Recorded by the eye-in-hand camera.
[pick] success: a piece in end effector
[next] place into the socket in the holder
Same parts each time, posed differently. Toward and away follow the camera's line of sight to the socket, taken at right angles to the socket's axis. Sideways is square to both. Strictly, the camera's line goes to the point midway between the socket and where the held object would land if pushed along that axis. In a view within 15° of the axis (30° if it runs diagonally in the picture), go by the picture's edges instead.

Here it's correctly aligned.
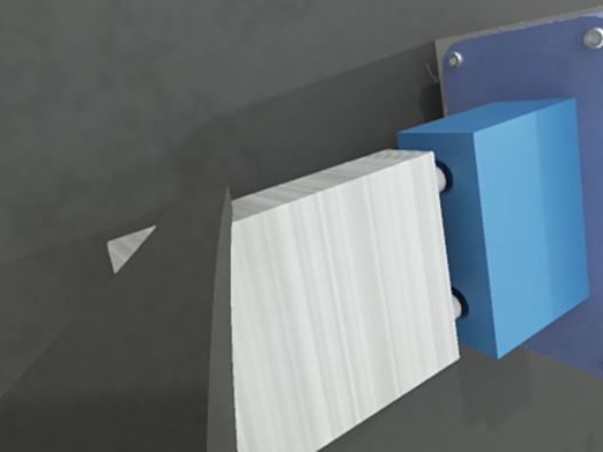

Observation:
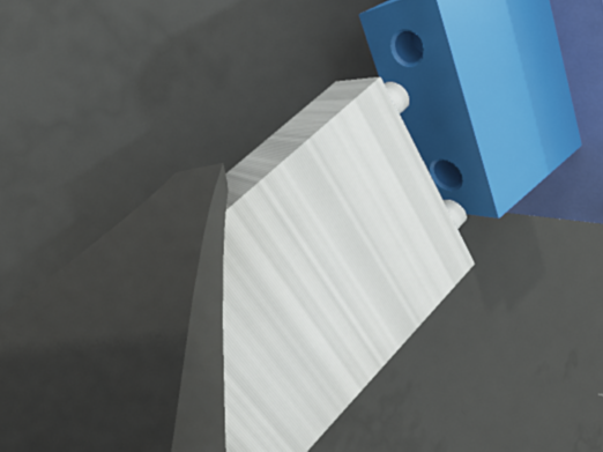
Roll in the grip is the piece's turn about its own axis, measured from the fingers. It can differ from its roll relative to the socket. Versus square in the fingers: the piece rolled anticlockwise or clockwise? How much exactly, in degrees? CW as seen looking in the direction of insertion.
2 degrees clockwise

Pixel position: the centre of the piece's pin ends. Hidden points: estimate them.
(427, 154)

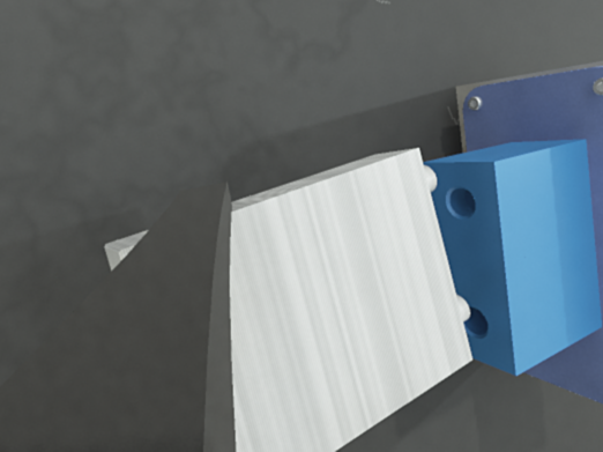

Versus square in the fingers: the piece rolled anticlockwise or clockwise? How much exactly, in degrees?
8 degrees anticlockwise

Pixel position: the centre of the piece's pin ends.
(442, 242)

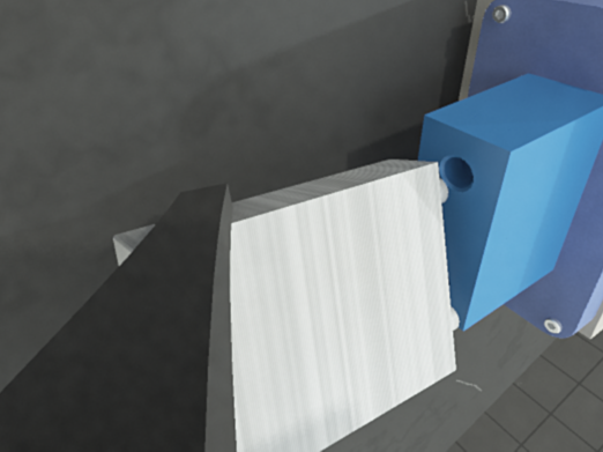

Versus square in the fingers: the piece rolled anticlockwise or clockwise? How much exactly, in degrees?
0 degrees

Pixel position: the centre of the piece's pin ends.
(443, 253)

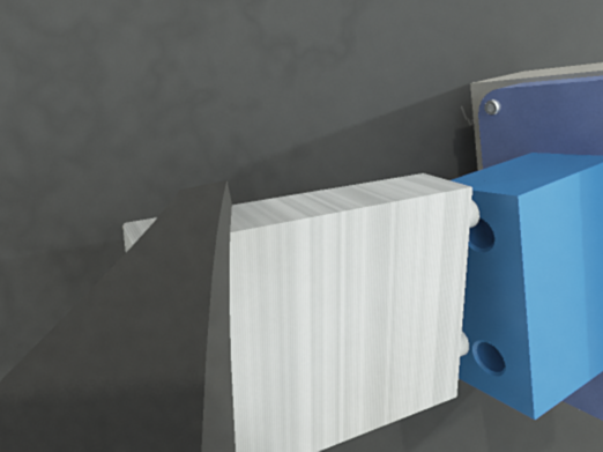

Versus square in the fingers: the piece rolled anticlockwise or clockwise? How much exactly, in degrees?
6 degrees clockwise

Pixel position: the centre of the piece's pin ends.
(463, 278)

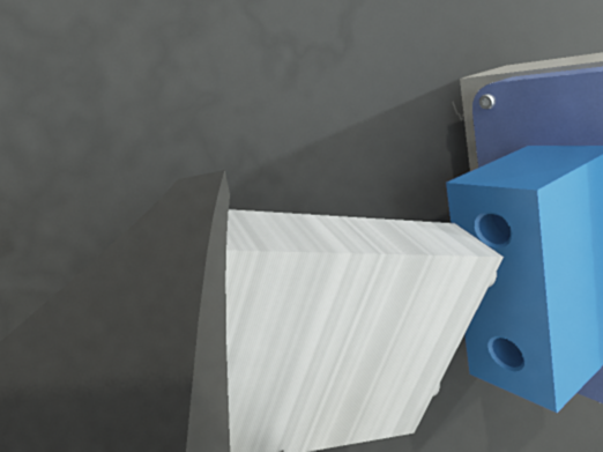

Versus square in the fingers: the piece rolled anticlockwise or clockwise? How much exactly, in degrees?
19 degrees clockwise

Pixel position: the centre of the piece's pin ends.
(456, 329)

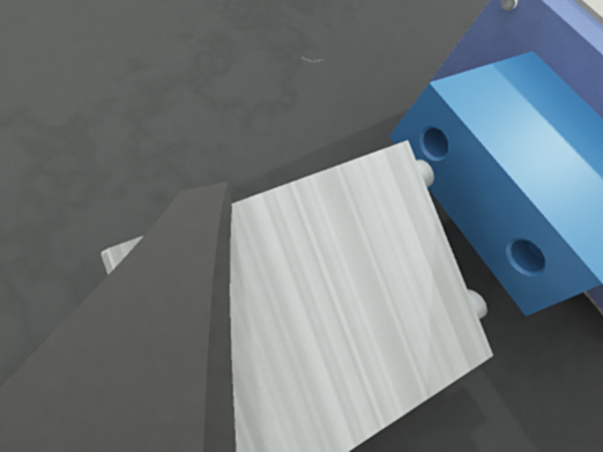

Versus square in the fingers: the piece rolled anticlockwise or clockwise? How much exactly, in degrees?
17 degrees anticlockwise

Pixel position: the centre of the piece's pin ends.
(449, 236)

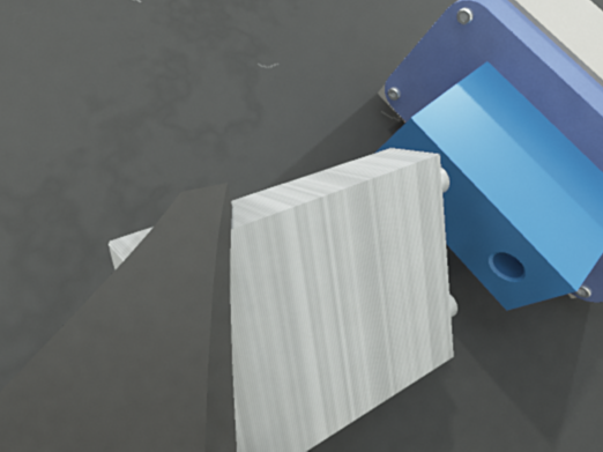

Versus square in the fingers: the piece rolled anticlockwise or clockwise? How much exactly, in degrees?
4 degrees clockwise

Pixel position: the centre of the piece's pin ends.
(442, 242)
